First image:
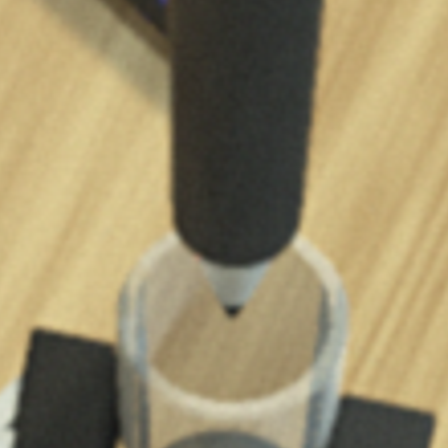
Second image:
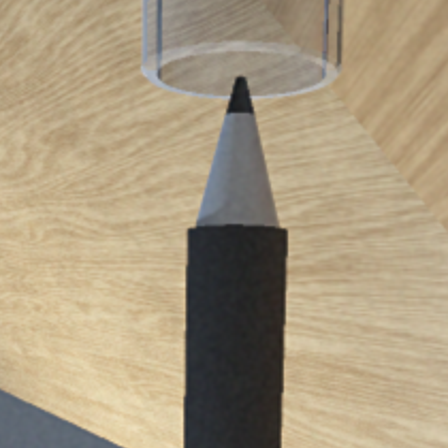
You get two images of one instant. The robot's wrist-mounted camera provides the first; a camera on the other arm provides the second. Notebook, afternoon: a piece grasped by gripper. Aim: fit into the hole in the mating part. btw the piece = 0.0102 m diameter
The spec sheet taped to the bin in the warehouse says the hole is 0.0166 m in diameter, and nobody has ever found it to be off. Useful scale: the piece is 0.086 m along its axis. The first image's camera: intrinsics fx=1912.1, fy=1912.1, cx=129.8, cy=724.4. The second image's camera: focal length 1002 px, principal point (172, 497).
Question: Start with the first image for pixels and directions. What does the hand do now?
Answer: It's lined up and straight, so push it straight in.

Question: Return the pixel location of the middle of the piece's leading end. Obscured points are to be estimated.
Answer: (232, 313)

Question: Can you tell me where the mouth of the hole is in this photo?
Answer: (232, 314)

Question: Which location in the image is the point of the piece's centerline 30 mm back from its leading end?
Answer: (242, 81)

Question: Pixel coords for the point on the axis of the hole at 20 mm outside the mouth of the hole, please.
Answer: (238, 170)

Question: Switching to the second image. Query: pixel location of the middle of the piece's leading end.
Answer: (240, 77)

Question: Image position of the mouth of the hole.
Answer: (241, 75)

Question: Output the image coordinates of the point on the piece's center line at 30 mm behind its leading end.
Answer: (233, 384)

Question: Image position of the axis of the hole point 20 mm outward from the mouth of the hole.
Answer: (236, 283)

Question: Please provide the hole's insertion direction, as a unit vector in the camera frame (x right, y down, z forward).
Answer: [0.01, -0.99, -0.15]

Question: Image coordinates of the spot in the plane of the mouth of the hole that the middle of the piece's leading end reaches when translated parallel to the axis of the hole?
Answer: (241, 75)

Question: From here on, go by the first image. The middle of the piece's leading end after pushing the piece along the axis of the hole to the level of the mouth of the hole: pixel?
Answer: (232, 314)
